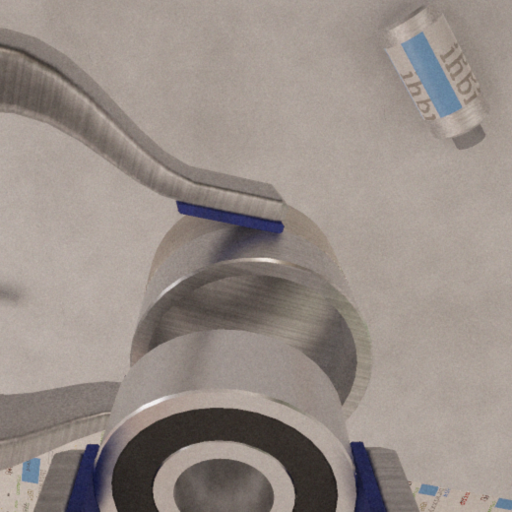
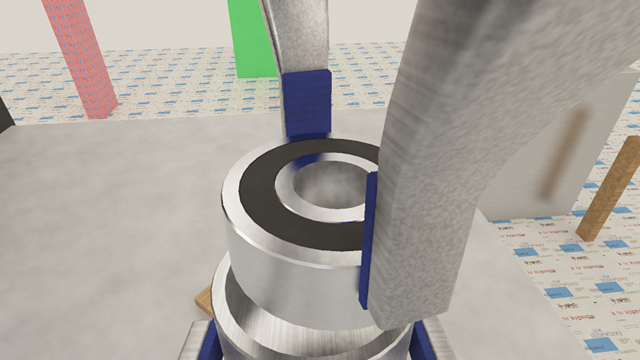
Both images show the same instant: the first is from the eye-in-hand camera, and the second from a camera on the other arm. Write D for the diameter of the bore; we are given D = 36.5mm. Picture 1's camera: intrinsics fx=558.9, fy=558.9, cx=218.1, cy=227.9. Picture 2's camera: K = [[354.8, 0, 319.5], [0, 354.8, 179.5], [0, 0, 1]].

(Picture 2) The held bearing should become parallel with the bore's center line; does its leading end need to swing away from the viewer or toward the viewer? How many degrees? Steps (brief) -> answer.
If it were straight, the held bearing would be seen about 48° from end-on
It's seen about 46° from end-on
Its back end leans 48 - 46 = 2° toward the viewer, so its leading end points away from the viewer
=> Toward, 2 degrees
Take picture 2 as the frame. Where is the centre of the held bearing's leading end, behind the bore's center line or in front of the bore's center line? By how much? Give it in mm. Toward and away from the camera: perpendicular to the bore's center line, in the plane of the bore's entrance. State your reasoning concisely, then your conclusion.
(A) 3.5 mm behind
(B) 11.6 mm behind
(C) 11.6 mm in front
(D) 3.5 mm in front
Picture 2: leading end at (330, 240), bore at (314, 273)
Picture 1: leading end at (227, 426), bore at (251, 368)
Let g be the gap along the axis, d the offset away from picture 2's camera, and s the offset to the right in picture 2
s ≈ 3.0 mm
In picture 2 it looks 5.6 mm out along the axis: 0.69 g + 0.73 d - 0.02 s = 5.6
In picture 1 it looks -4.4 mm across the axis (right is positive): 0.92 d - 0.39 s = -4.4
Solving: g = 11.9 mm, d = -3.5 mm
=> D
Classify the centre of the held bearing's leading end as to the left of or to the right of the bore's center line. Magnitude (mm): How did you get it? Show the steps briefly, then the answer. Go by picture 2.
Leading end at (330, 240), bore at (314, 273)
Gap along the axis ≈ 12.0 mm
Pushed straight in, it lands at (329, 286)
Its miss has a component of 14.9 px to the right
Scale that way ≈ 4.93 px/mm
Offset = 14.9 / 4.93 = 3.0 mm
=> Right, 3.0 mm
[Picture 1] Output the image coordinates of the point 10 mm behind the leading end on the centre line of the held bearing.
(224, 478)
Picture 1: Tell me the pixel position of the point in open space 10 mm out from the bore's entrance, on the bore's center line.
(254, 408)
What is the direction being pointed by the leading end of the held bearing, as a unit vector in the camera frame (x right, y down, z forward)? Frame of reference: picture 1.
[0.06, -0.40, 0.91]
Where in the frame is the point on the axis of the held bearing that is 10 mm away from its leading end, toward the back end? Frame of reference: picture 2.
(333, 196)
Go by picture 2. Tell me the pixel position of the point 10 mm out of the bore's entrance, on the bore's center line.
(314, 236)
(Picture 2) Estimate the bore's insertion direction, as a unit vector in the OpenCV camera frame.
[0.01, 0.85, 0.53]
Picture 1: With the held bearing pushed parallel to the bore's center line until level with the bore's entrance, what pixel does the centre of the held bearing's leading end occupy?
(226, 377)
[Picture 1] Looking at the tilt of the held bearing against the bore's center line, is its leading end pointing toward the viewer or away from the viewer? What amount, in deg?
Toward, 1 degree
